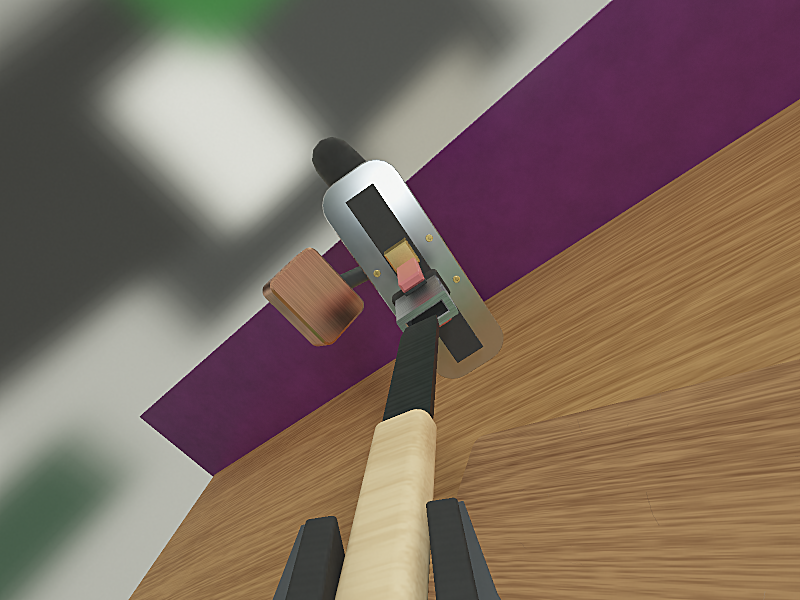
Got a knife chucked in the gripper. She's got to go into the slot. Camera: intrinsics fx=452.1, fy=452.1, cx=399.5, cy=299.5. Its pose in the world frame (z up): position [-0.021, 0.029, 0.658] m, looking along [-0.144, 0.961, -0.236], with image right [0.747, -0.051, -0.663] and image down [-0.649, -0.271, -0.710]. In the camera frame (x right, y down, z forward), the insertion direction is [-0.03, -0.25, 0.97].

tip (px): [421, 322]
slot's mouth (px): [427, 317]
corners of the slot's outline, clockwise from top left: [406, 323], [441, 300], [448, 310], [413, 333]
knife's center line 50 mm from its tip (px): [410, 397]
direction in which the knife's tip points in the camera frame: [0.11, -0.41, 0.90]
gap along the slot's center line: 31 mm
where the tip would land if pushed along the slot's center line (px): [416, 303]
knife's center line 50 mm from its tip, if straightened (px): [433, 371]
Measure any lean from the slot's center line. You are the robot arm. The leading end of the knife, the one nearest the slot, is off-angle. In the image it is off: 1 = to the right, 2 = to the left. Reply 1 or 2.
1
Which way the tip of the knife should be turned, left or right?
It should be turned to the left.
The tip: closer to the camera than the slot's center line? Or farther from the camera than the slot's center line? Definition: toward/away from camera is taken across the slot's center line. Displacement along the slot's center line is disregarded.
closer
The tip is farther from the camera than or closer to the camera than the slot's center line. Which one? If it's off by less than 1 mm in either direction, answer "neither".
closer
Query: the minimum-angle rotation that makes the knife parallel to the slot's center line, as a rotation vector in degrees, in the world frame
[-2, 0, 13]
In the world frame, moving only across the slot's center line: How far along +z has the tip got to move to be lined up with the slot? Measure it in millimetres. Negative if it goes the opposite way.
-9
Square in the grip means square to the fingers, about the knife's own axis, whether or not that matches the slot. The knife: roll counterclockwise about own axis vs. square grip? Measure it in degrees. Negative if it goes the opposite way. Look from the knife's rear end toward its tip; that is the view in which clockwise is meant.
21
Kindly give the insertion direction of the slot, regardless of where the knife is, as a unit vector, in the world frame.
[0.00, 1.00, -0.04]
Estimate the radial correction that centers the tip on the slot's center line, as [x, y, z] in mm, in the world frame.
[-0.7, -0.3, -8.8]
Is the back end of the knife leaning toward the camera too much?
No
